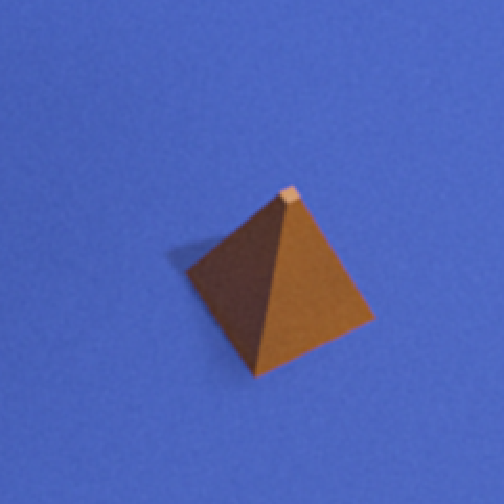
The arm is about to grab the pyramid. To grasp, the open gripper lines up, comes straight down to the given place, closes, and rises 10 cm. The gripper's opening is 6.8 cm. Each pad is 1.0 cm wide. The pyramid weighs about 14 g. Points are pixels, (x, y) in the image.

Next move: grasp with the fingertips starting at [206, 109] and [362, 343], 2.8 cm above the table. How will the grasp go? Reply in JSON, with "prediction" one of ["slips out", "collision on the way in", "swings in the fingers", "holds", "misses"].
{"prediction": "holds"}
